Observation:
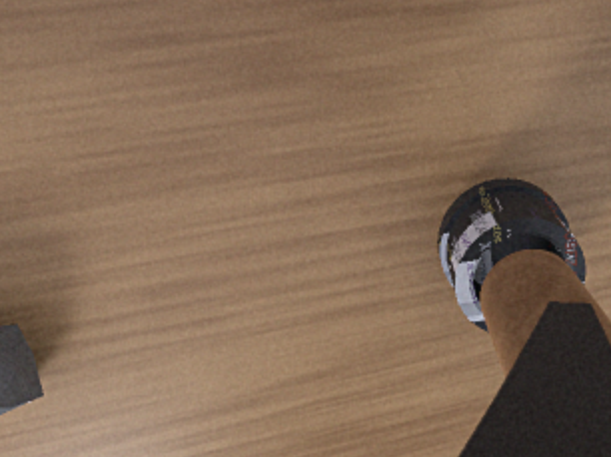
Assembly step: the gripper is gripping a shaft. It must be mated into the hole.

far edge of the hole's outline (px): (539, 316)

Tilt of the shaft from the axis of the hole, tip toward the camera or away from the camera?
away

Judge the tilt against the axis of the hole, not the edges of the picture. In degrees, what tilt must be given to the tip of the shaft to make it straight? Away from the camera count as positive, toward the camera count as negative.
-5°
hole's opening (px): (522, 281)
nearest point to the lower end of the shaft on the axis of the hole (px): (533, 303)
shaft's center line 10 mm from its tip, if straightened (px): (536, 310)
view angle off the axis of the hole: 32°

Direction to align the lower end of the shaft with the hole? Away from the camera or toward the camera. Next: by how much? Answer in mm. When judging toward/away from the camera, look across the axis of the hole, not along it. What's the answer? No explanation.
4 mm away

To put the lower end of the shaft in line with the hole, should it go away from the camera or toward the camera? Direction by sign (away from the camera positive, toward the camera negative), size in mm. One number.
4
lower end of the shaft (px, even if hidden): (528, 293)
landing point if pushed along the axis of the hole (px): (517, 272)
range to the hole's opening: 18.0 cm
